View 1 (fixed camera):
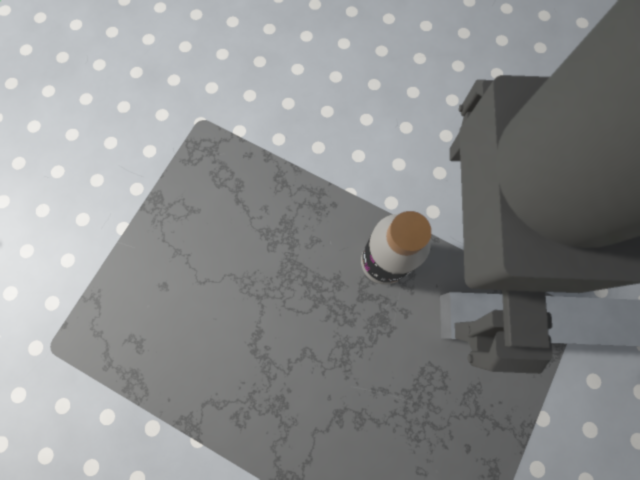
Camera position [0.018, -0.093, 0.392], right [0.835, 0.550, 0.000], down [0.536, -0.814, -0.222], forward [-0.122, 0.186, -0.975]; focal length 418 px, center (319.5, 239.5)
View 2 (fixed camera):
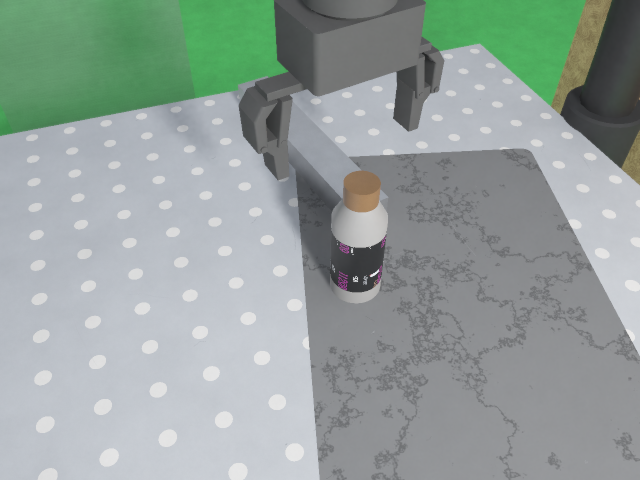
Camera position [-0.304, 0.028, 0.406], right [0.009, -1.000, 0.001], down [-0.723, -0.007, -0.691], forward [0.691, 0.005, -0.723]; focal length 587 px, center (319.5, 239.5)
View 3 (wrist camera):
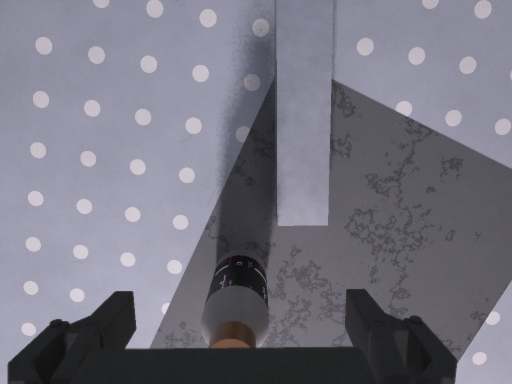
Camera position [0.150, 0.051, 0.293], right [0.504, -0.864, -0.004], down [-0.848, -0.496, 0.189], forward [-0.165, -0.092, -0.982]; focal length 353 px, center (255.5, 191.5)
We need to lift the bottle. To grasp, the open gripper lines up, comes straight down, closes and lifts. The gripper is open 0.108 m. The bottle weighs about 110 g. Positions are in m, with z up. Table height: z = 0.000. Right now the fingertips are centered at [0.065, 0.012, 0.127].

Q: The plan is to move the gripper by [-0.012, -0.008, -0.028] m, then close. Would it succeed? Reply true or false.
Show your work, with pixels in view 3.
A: Open fingertips: [154, 308] and [334, 307]
Their height above the table: 0.099 m
Way in: clear.
The fingers overlap it by 0.020 m from their tips.
They only catch its edge, so the first finger pushes it aside.
Answer: false
